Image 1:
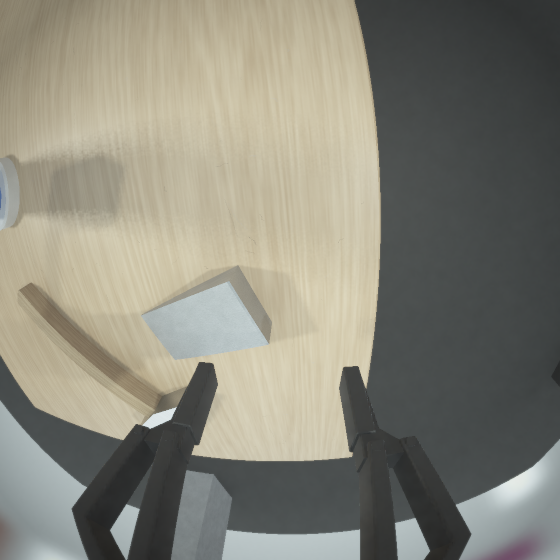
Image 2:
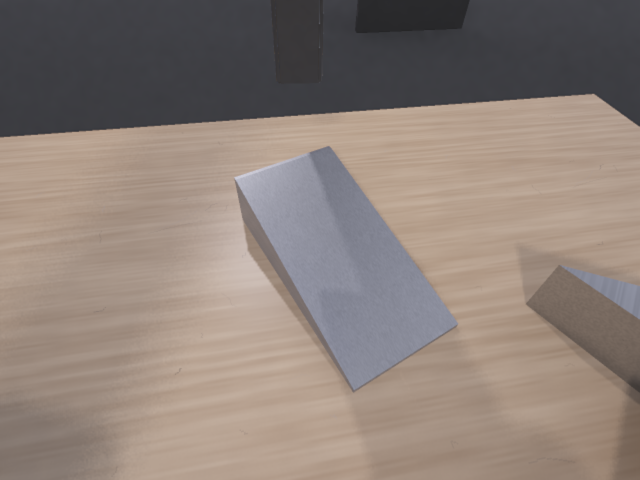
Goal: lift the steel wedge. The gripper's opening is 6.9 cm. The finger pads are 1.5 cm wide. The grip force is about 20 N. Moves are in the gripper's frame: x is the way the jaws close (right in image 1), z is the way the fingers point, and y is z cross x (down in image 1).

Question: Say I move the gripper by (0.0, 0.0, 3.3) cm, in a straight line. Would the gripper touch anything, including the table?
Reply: No.

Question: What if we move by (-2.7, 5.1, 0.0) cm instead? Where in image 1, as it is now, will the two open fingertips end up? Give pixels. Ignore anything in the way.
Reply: (192, 420) and (290, 429)

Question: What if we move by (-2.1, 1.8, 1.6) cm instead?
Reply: (195, 374) and (300, 380)

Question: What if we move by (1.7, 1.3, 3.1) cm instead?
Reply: (254, 357) and (355, 357)

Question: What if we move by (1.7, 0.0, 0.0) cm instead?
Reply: (245, 376) and (370, 376)
